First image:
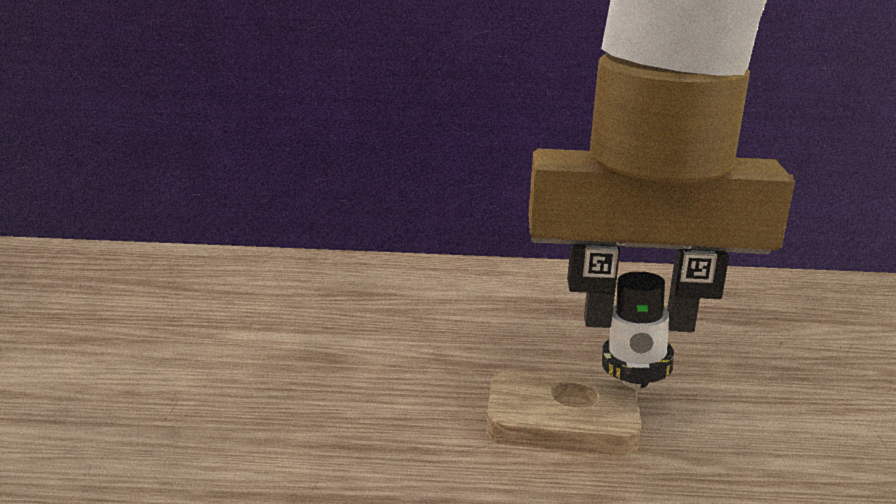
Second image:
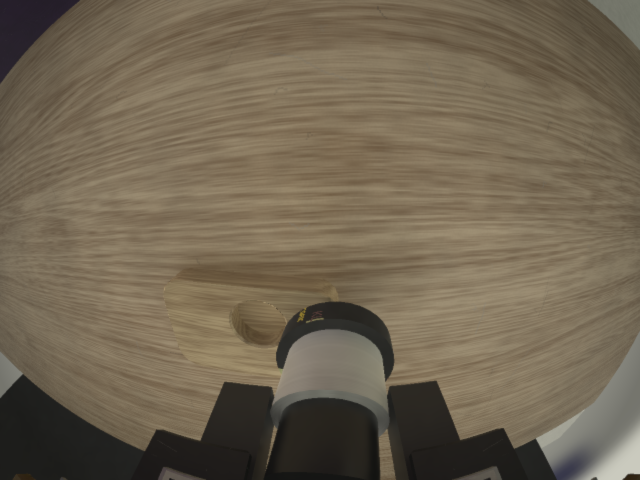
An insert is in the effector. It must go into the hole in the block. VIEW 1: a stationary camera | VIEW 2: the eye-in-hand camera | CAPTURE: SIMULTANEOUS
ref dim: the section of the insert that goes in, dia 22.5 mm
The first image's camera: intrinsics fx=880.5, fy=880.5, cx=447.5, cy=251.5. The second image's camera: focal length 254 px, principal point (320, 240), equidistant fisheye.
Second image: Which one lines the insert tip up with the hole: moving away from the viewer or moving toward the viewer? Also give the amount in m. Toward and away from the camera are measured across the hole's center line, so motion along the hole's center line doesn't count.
0.0119 m away
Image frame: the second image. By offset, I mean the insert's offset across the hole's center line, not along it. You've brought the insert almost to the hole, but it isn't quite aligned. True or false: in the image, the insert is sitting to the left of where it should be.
False
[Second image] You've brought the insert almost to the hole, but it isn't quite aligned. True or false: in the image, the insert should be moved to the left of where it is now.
True
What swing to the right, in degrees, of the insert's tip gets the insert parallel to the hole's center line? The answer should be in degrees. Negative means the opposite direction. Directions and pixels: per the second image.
-4
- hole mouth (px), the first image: (575, 393)
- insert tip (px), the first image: (636, 381)
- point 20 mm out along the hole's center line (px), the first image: (578, 363)
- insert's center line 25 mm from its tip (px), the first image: (638, 342)
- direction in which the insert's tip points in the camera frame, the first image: [0.04, 0.92, 0.39]
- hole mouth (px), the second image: (258, 325)
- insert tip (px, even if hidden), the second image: (337, 329)
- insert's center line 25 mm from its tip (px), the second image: (333, 376)
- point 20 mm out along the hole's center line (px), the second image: (246, 357)
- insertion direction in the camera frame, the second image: [0.03, -0.32, 0.95]
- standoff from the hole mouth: 0.0075 m
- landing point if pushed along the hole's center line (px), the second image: (336, 318)
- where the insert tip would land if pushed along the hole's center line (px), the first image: (634, 392)
